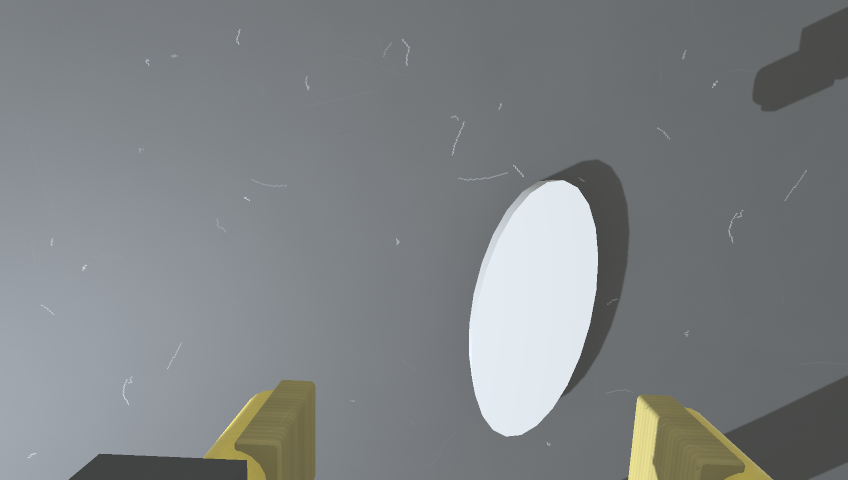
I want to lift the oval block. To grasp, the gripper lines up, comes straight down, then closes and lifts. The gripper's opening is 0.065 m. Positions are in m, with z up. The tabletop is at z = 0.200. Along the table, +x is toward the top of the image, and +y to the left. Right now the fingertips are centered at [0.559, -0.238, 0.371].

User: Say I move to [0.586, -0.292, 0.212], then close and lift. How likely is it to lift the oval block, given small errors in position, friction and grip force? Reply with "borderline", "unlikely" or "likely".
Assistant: likely

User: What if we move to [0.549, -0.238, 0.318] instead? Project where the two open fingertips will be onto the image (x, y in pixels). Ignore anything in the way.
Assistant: [359, 366] and [557, 374]

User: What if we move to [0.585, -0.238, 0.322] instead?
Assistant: [354, 260] and [566, 268]
